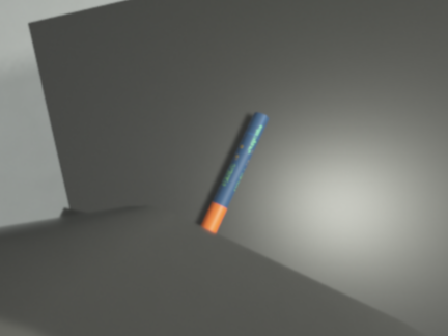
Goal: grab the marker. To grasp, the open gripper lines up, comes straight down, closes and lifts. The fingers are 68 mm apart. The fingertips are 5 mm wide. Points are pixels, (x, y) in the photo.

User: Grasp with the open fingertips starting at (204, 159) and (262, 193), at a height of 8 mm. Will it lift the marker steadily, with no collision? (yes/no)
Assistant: yes
